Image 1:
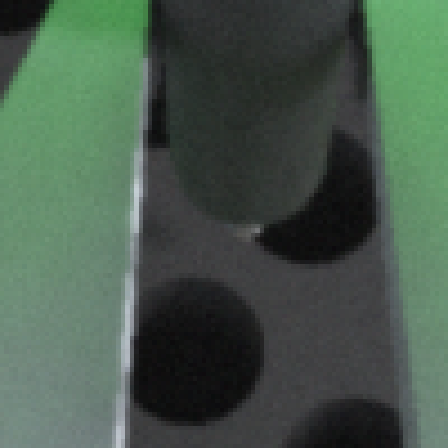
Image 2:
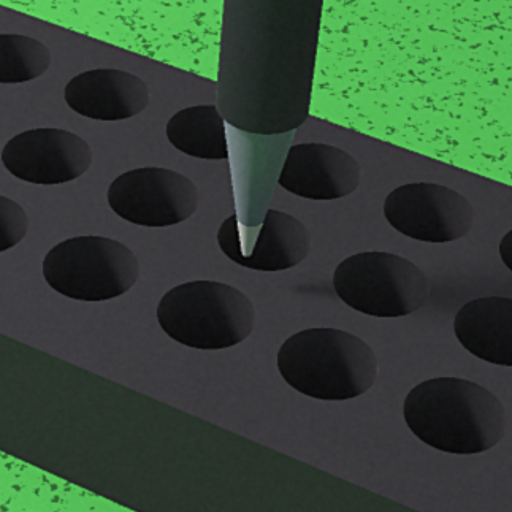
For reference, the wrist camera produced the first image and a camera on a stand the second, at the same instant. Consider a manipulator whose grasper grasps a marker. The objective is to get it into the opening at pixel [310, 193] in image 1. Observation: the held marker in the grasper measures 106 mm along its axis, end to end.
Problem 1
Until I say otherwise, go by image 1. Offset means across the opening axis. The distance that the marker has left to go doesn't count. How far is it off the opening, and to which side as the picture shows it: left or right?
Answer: 7 mm to the left
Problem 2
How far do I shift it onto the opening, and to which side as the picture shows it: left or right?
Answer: 7 mm to the right
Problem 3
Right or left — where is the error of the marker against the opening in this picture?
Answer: Left
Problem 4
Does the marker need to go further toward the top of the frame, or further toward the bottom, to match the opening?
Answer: Further toward the top
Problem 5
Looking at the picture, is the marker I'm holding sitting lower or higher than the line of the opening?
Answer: lower
